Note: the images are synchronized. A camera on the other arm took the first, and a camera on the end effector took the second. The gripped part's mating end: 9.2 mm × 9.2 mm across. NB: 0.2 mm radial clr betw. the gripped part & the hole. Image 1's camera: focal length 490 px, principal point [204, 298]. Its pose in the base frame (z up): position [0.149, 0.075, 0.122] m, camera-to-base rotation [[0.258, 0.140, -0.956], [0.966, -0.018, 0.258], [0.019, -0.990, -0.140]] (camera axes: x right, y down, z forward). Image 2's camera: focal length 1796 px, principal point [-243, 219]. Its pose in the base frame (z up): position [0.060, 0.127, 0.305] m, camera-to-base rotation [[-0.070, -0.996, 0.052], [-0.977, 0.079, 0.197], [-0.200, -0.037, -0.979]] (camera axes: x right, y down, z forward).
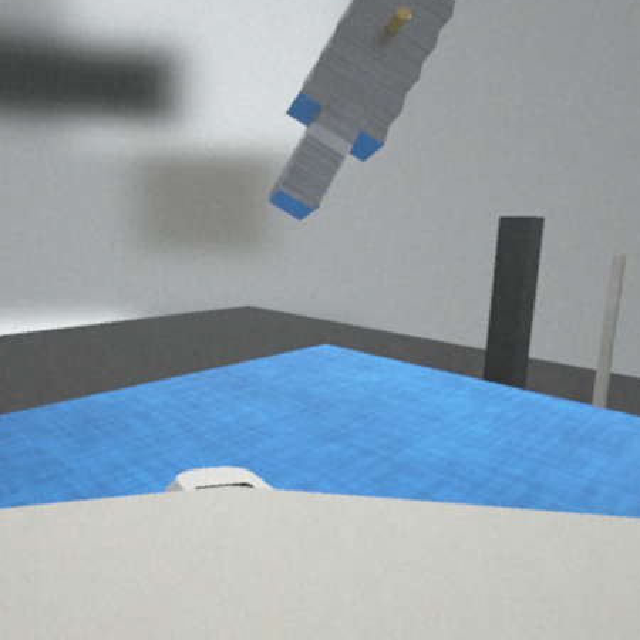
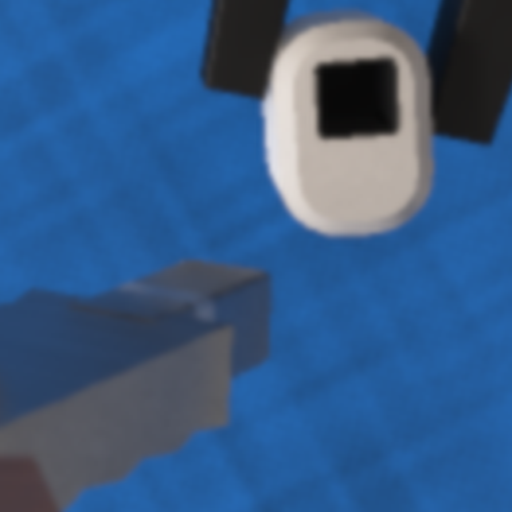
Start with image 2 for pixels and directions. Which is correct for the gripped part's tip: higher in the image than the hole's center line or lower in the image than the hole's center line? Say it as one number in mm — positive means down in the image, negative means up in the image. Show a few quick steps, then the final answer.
Tip at [232, 308], hole at [357, 98]
Gap along the axis ≈ 50.4 mm
Pushed straight in, it lands at [209, 215]
Its miss has a component of 120.7 px down in the image
Scale that way ≈ 8.08 px/mm
Offset = 120.7 / 8.08 = 14.9 mm
So: 14.9

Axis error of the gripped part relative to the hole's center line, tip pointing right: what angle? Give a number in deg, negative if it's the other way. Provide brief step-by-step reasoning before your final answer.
Tip at [232, 308]
30 mm back along its center line: [60, 382]
If it were straight, that would be at [253, 393]
The difference has a component of 192.1 px left
At about 12.47 px/mm, that's 192.1 / 12.47 = 15.4 mm
Its back end leans asin(15.4 / 30) = 31° that way, so its tip points right
So: 31

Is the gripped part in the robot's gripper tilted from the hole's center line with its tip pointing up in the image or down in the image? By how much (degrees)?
up, 2°

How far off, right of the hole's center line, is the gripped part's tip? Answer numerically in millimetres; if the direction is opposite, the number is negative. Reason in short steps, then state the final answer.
Tip at [232, 308], hole at [357, 98]
Gap along the axis ≈ 50.4 mm
Pushed straight in, it lands at [209, 215]
Its miss has a component of 141.3 px left
Scale that way ≈ 8.53 px/mm
Offset = 141.3 / 8.53 = 16.6 mm
So: -16.6

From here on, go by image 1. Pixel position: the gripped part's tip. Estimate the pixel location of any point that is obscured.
[290, 205]

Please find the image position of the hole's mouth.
[229, 493]

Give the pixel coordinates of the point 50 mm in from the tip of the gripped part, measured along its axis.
[394, 17]

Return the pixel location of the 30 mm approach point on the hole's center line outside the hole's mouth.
[225, 303]

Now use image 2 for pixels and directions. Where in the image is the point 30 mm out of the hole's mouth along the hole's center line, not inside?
[392, 131]

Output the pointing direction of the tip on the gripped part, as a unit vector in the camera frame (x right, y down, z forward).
[0.67, -0.17, 0.72]

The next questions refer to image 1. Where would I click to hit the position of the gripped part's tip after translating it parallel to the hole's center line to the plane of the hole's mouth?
[299, 463]
